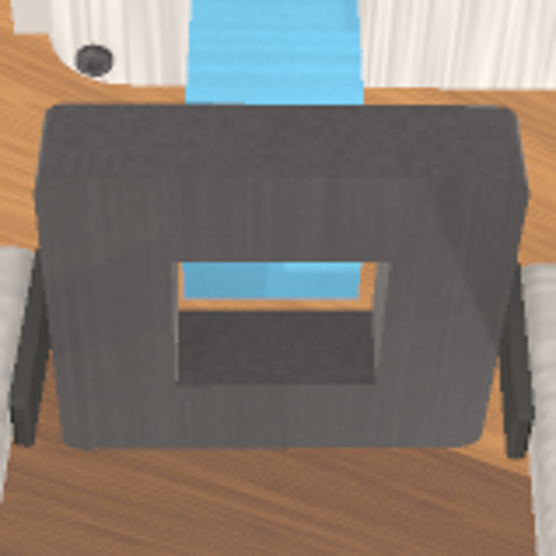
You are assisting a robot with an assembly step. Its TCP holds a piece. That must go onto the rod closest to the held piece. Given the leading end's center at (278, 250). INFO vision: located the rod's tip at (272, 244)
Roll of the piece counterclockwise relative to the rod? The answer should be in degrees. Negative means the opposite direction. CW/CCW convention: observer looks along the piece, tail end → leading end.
0
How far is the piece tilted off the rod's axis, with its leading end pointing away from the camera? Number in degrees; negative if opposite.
0
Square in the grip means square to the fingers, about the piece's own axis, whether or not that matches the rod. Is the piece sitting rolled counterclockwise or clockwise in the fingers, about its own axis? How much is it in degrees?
0°
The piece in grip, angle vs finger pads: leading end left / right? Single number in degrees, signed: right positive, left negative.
-2
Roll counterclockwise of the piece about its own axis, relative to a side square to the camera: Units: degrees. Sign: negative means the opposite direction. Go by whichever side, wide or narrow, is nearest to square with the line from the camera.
-2
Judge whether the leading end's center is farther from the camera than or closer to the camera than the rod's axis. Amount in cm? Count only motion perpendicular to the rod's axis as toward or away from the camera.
0.22 cm closer
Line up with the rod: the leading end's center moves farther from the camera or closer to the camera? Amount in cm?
0.22 cm farther
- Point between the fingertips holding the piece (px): (278, 274)
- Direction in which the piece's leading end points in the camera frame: [-0.05, -0.67, 0.74]
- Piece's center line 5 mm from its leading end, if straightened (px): (278, 296)
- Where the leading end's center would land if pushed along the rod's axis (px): (278, 229)
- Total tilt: 0°
